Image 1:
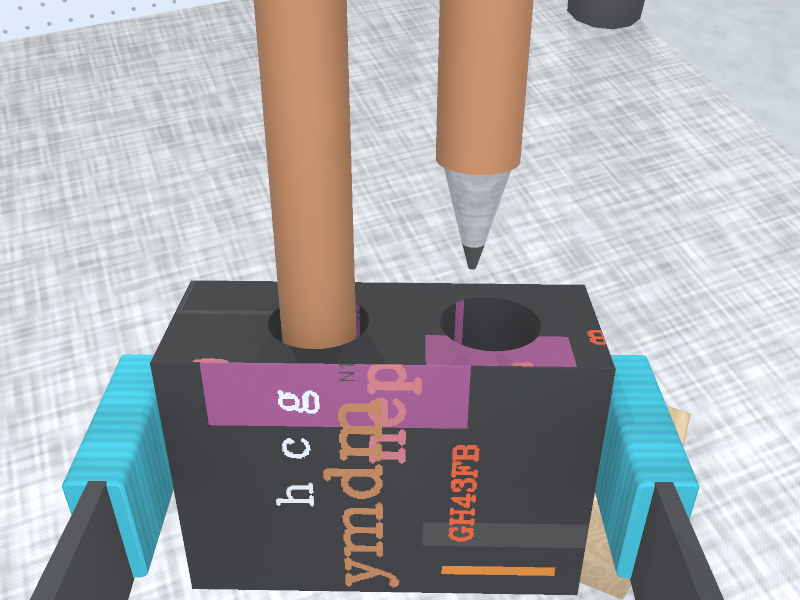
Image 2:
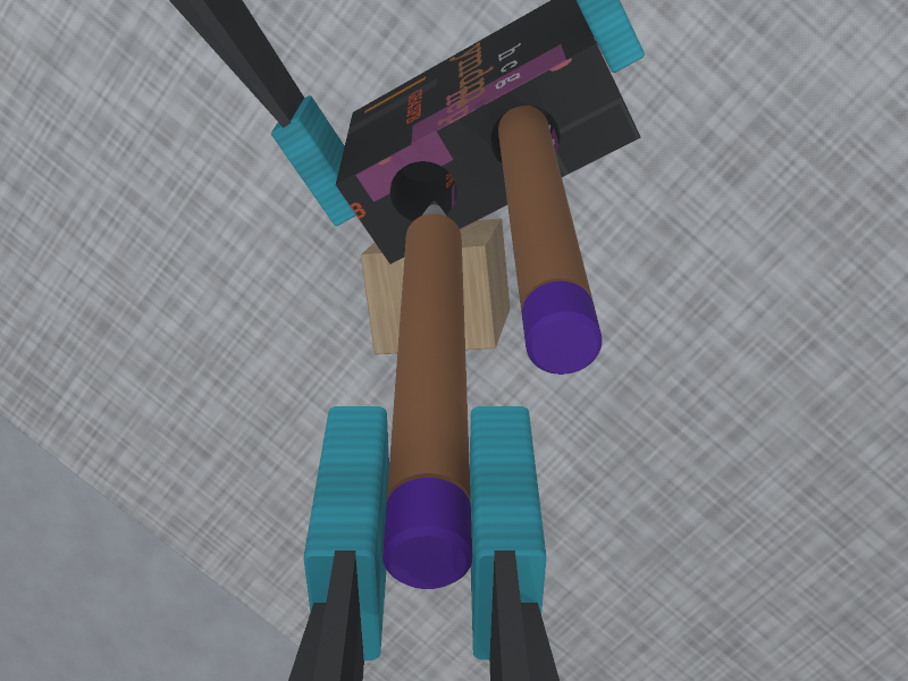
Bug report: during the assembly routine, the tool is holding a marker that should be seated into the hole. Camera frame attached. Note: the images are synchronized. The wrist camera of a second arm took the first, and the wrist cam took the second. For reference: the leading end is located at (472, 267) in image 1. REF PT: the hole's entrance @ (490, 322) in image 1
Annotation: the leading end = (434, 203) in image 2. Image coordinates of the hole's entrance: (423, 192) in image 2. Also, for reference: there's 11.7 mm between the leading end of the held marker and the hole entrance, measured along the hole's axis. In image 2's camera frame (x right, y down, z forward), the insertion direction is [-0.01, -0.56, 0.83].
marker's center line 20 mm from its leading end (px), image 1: (477, 159)
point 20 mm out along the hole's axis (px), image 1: (497, 223)
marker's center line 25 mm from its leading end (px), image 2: (433, 248)
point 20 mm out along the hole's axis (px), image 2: (421, 225)
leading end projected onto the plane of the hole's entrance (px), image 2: (434, 184)
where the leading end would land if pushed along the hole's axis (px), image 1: (469, 324)

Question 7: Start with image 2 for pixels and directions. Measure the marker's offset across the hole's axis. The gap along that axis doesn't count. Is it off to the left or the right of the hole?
right

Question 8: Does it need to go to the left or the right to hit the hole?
left

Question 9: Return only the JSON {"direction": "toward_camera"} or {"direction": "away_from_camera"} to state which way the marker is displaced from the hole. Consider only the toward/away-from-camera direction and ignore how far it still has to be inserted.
{"direction": "toward_camera"}

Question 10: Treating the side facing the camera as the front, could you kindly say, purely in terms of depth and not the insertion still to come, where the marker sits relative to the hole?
In front of it
